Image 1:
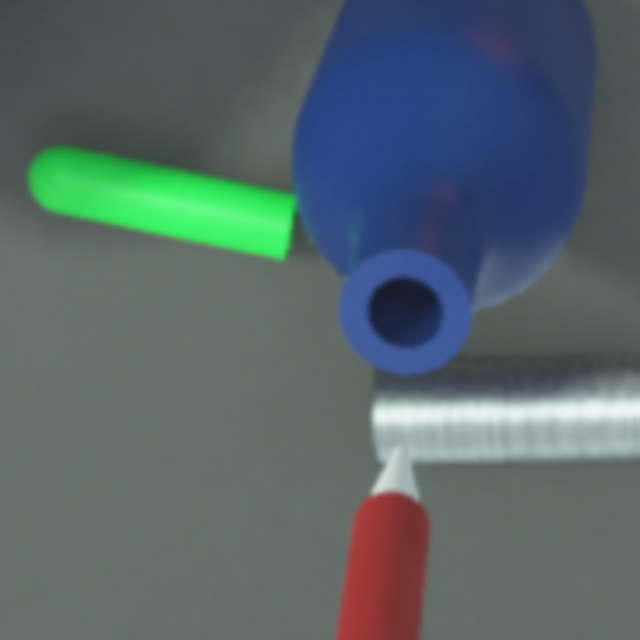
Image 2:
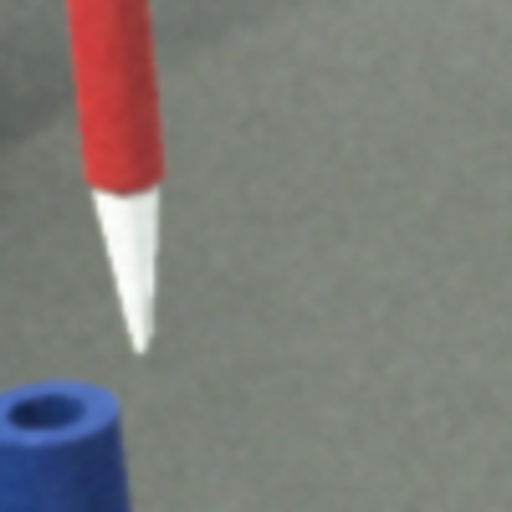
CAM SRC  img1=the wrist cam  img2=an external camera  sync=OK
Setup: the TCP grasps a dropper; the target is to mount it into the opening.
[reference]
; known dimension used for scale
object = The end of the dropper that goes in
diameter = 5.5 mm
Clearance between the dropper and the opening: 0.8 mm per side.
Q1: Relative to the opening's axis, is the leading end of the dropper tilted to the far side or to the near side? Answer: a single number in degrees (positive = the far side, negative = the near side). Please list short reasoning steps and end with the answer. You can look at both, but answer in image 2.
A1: If it were straight, the dropper would be seen about 65° from end-on
It's seen about 67° from end-on
Its tail end leans 67 - 65 = 2° to the far side, so its leading end points to the near side
Final answer: -2

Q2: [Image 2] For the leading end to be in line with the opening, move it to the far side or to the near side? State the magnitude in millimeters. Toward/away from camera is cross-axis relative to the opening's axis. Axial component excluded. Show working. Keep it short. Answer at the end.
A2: Image 2: leading end at [142, 348], opening at [46, 412]
Image 1: leading end at [401, 450], opening at [405, 312]
Let g be the gap along the axis, d the offset away from image 2's camera, and s the offset to the right in image 2
s ≈ 8.8 mm
In image 2 it looks 4.6 mm out along the axis: 0.9 g + 0.43 d = 4.6
In image 1 it looks 12.5 mm out along the axis: 0.37 g - 0.69 d + 0.62 s = 12.5
Solving: g = 8.0 mm, d = -5.9 mm
Final answer: Far side, 5.9 mm

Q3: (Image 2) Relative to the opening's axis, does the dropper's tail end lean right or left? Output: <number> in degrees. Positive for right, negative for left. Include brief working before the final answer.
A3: Leading end at [142, 348]
20 mm back along its center line: [121, 131]
If it were straight, that would be at [116, 134]
The difference has a component of 5.3 px right
At about 11.96 px/mm, that's 5.3 / 11.96 = 0.4 mm
Its tail end leans asin(0.4 / 20) = 1° that way, so its leading end points left
Final answer: 1

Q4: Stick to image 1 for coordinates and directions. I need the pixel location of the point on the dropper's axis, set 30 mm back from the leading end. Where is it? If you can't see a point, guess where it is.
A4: [382, 598]

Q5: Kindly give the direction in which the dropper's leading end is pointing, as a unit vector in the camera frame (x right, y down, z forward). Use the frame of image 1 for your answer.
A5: [-0.05, -0.47, 0.88]

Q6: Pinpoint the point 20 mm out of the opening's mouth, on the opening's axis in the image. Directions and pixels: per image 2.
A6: [19, 203]

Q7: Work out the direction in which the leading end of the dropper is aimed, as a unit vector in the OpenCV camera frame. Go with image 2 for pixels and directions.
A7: [0.01, 0.89, 0.45]

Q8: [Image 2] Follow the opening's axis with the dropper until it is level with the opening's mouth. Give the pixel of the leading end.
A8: [152, 430]

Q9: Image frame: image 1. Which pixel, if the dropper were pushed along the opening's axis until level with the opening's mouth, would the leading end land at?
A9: [408, 416]

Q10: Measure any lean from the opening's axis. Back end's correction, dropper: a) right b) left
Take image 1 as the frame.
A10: b

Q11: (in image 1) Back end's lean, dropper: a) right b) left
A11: a
